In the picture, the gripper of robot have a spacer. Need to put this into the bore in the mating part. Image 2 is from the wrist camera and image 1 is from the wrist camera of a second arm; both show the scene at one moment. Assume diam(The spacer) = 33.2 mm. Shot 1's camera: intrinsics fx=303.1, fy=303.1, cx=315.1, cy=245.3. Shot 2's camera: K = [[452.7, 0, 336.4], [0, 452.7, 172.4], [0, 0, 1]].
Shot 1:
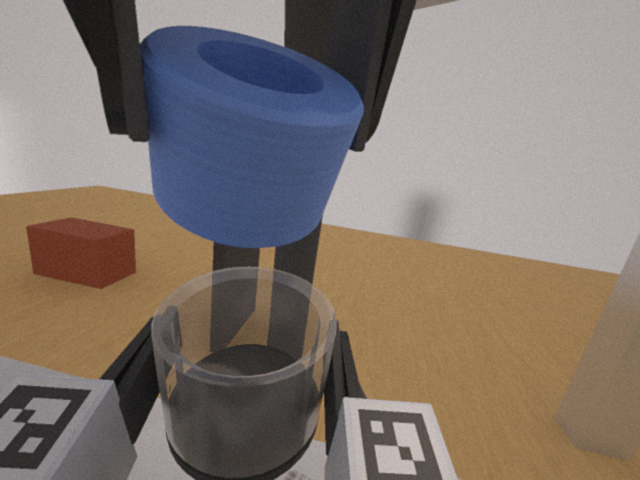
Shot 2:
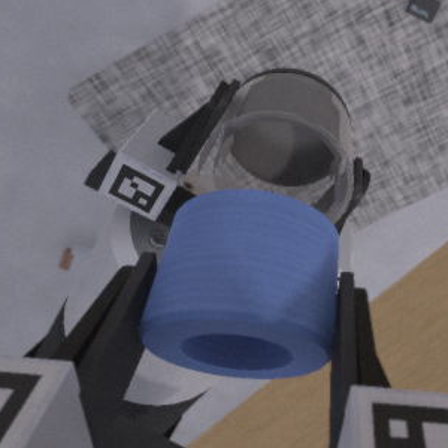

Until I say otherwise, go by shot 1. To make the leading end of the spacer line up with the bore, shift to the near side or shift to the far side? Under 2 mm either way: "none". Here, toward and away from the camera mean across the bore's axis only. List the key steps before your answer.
Shot 1: leading end at [245, 188], bore at [250, 310]
Shot 2: leading end at [257, 238], bore at [275, 183]
Let g be the gap along the axis, d the offset away from shot 1's camera, and s the offset to the right in shot 1
s ≈ -1.9 mm
In shot 1 it looks 24.2 mm out along the axis: 0.78 g + 0.62 d + 0.01 s = 24.2
In shot 2 it looks 11.6 mm out along the axis: 0.55 g - 0.82 d + 0.16 s = 11.6
Solving: g = 27.8 mm, d = 4.1 mm
=> near side
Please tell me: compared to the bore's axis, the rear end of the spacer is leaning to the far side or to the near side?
near side
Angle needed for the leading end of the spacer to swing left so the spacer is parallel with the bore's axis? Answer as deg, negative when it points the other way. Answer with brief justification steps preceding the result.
Leading end at [245, 188]
20 mm back along its center line: [261, 85]
If it were straight, that would be at [247, 75]
The difference has a component of 13.8 px right
At about 6.21 px/mm, that's 13.8 / 6.21 = 2.2 mm
Its rear end leans asin(2.2 / 20) = 6° that way, so its leading end points left
=> -6
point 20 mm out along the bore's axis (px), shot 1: [253, 231]
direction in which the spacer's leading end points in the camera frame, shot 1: [-0.28, 0.69, 0.67]
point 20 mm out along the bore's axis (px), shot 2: [265, 231]
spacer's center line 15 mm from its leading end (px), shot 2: [245, 309]
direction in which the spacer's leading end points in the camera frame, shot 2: [0.05, -0.78, 0.63]
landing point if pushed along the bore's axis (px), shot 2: [274, 169]
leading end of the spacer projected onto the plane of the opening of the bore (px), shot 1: [242, 300]
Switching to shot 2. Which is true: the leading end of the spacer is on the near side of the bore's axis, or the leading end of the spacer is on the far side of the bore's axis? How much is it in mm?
near side, 4.2 mm
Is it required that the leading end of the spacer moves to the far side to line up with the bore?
yes
